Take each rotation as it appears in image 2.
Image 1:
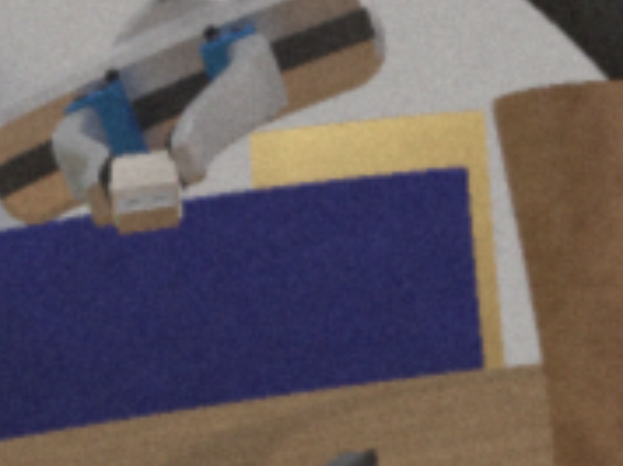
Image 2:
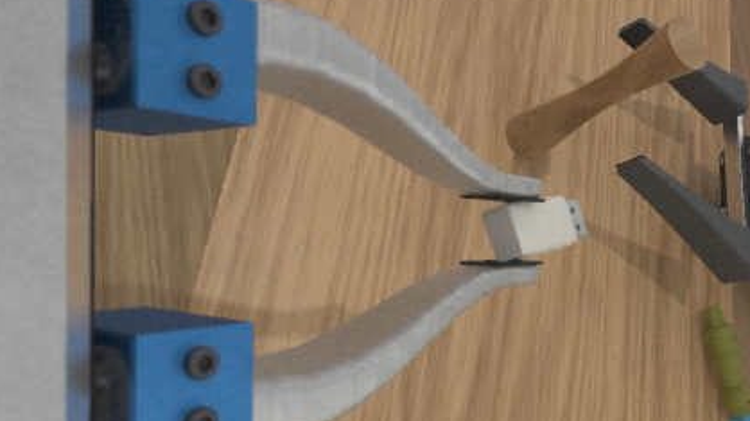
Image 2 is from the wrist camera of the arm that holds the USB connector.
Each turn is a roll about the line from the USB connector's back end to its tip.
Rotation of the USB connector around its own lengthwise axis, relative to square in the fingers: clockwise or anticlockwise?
Anticlockwise
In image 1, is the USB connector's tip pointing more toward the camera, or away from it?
Toward
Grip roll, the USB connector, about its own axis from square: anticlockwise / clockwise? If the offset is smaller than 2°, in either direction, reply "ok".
Anticlockwise
